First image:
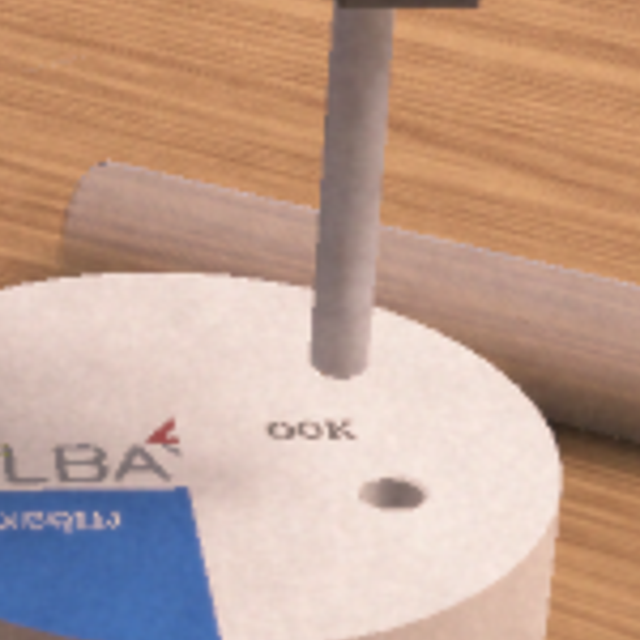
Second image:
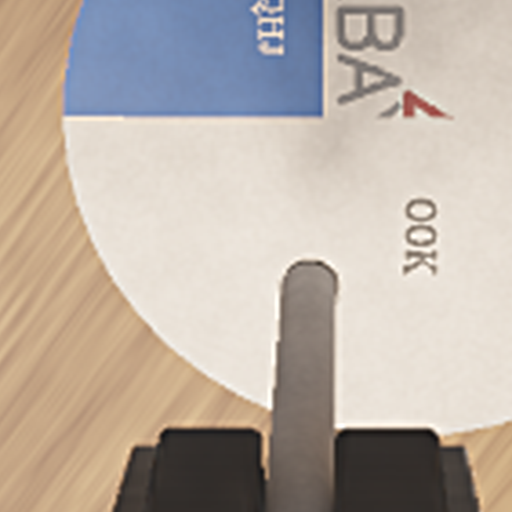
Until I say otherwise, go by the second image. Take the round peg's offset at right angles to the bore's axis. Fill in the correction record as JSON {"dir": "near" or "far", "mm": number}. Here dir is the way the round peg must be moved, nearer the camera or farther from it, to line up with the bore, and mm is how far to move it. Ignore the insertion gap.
{"dir": "far", "mm": 5.0}
